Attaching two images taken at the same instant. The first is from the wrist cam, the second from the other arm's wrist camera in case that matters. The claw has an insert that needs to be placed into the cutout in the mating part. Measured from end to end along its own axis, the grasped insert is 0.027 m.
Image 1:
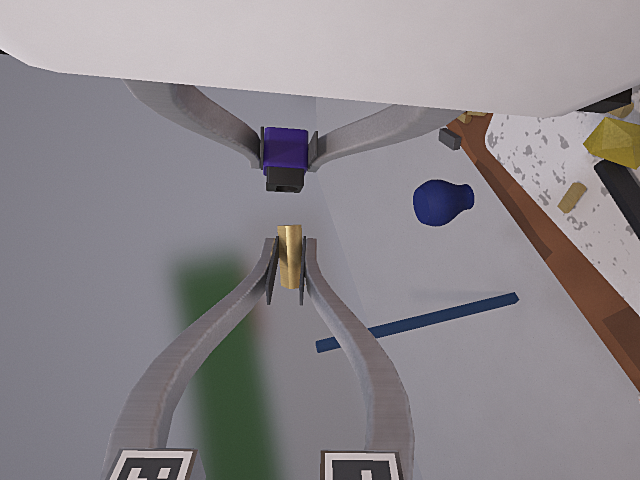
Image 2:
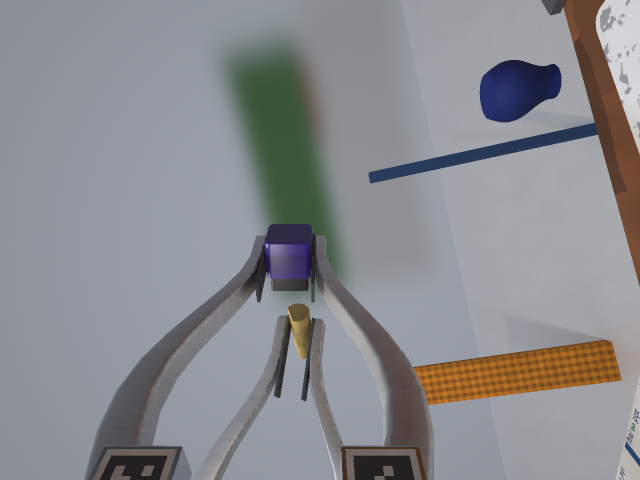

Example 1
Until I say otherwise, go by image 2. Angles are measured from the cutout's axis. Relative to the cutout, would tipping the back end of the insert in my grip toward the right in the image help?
No
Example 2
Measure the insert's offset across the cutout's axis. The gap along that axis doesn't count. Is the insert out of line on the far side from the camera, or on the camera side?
On the camera side, 1.5 mm.
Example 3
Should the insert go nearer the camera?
No
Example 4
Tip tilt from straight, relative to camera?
8° toward the camera.
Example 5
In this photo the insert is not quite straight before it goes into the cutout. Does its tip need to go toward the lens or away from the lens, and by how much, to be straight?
Away from the lens, 8°
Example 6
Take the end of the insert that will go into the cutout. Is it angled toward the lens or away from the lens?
Toward the lens
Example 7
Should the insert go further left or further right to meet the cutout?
left
